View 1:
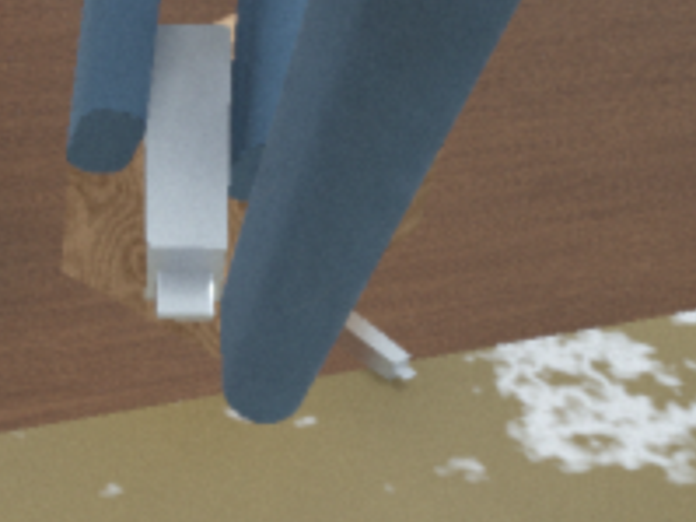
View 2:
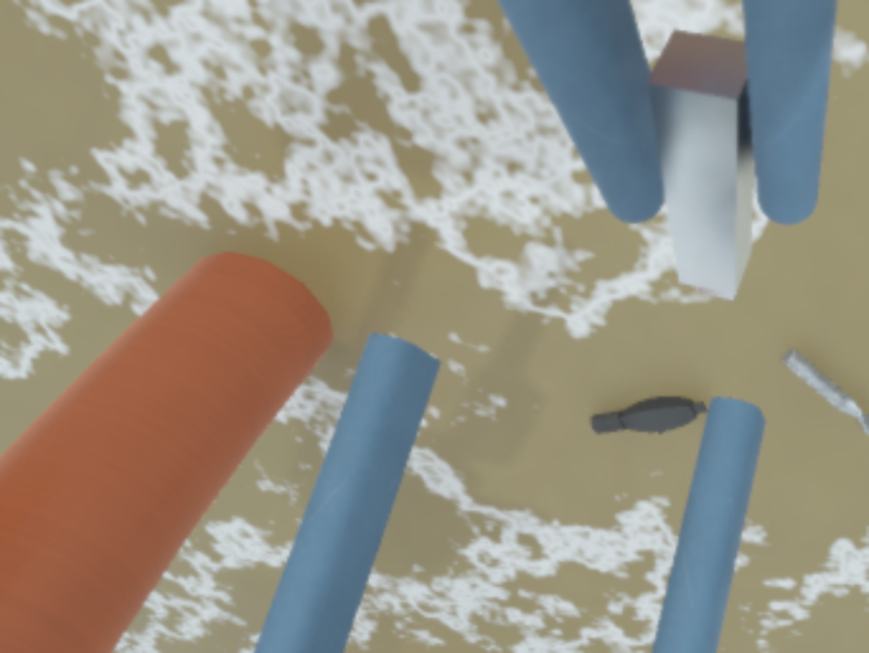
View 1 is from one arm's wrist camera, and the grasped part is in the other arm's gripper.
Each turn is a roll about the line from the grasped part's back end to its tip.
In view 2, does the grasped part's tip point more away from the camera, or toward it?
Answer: Away
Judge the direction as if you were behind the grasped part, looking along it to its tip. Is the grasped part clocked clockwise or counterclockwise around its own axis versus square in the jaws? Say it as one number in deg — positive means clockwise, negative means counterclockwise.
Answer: 13.8
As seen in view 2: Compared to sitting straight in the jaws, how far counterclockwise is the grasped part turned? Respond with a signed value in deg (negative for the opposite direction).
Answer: -13.8
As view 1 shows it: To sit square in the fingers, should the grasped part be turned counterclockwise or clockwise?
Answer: Clockwise
